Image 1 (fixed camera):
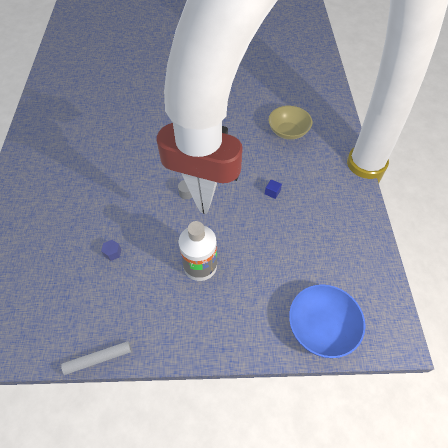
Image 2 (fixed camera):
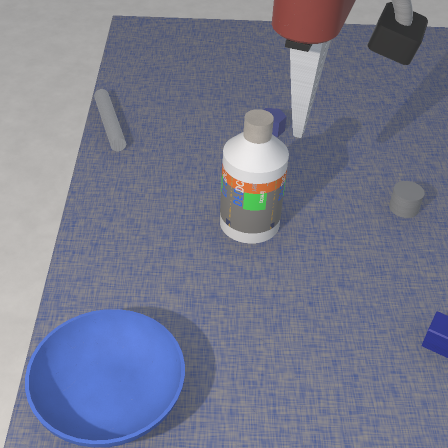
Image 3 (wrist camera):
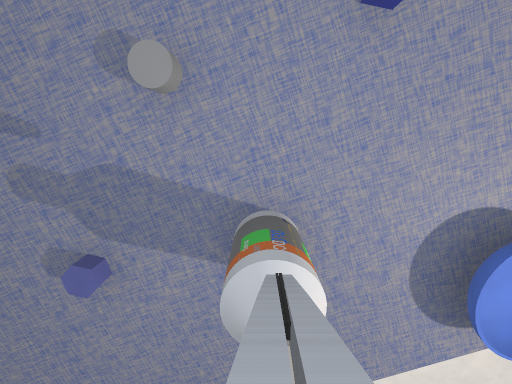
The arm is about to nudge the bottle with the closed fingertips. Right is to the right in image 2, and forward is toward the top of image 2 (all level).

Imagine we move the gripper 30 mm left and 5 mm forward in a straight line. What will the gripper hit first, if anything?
The bottle
